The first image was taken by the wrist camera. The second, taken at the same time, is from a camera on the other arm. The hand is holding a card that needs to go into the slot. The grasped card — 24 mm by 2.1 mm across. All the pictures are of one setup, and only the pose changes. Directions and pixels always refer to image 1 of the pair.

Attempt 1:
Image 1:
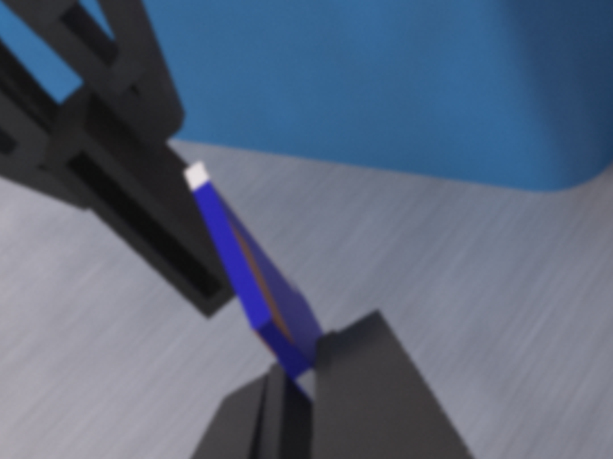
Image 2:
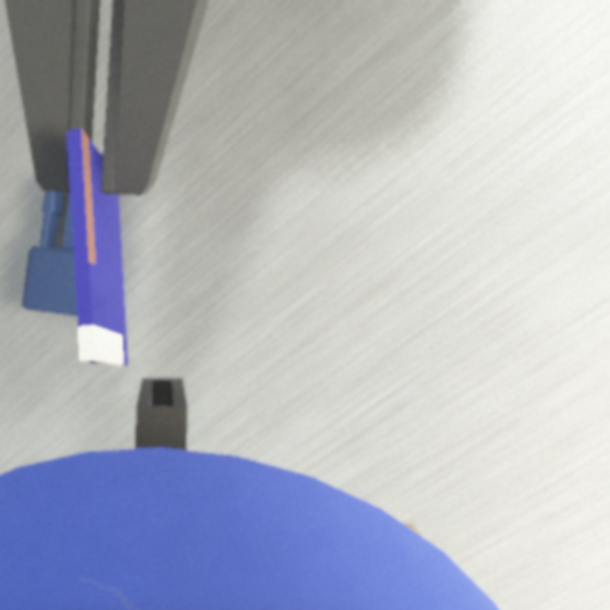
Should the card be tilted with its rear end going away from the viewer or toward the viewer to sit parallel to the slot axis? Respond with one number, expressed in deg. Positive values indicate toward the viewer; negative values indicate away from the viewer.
4
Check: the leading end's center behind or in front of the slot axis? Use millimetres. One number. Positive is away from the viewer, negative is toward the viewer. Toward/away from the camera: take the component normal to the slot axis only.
0.8
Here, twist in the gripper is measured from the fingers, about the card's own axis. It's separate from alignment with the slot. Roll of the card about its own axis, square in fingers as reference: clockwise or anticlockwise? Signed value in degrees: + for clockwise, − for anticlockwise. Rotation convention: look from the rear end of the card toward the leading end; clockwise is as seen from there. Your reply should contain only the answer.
2
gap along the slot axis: 2.9 mm

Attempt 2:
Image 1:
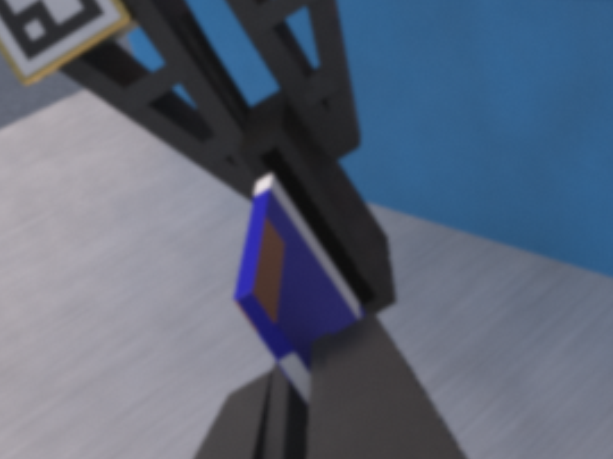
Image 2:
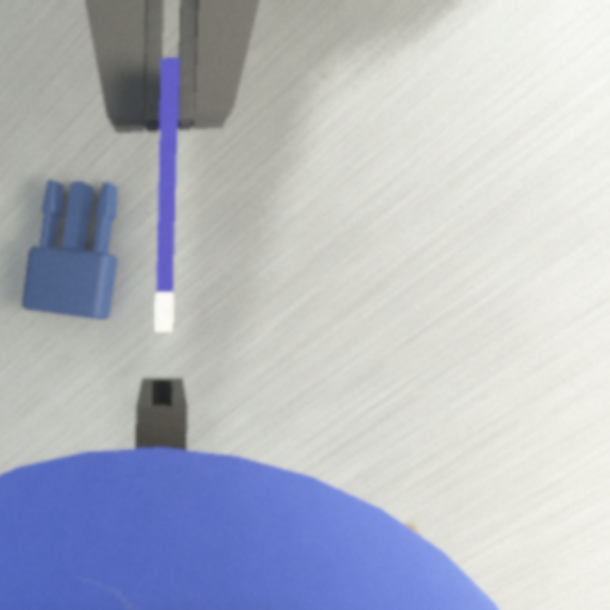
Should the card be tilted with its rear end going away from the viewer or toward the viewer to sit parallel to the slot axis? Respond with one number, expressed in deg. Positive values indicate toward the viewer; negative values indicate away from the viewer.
0
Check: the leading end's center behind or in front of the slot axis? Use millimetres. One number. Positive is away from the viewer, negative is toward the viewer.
0.0
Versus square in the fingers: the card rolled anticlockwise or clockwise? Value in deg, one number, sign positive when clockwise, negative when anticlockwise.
0
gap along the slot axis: 9.3 mm

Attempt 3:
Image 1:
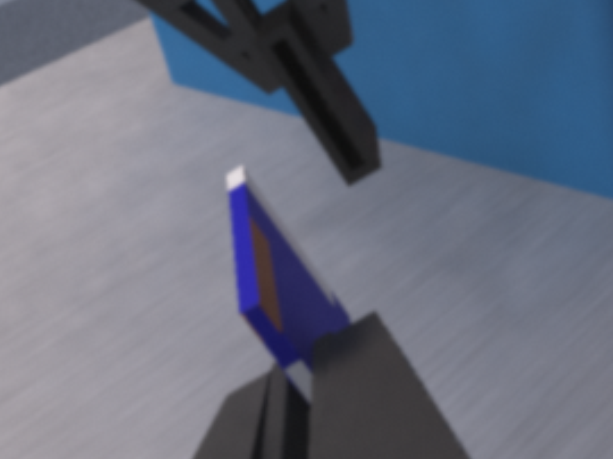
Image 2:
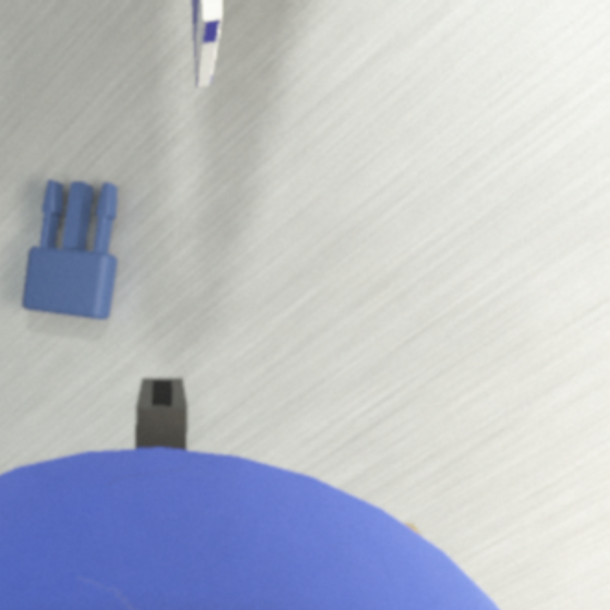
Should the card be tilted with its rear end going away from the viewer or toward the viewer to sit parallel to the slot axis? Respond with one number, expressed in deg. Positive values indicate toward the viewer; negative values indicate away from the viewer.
2
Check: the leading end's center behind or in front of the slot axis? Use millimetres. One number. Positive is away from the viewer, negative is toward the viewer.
4.5
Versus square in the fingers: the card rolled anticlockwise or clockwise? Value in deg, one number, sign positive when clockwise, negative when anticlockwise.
0
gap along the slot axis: 44.4 mm

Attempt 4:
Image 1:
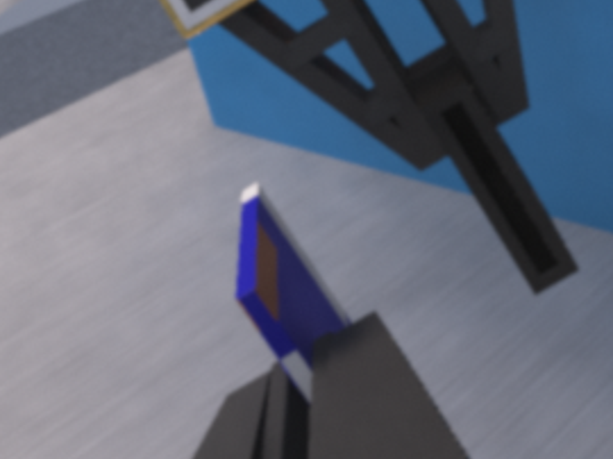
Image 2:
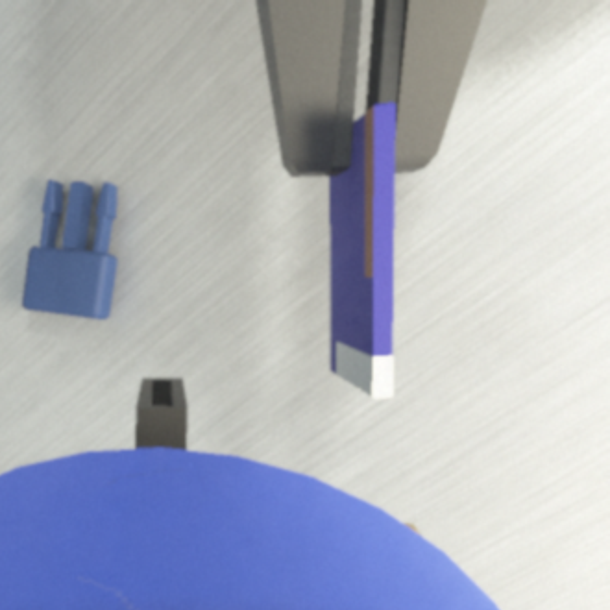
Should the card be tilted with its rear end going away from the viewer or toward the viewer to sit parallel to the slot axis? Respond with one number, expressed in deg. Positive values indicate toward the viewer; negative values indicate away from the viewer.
-2
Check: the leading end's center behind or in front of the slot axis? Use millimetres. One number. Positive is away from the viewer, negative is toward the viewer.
4.3
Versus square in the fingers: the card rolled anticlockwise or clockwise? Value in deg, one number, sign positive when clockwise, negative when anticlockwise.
0
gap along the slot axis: 2.2 mm
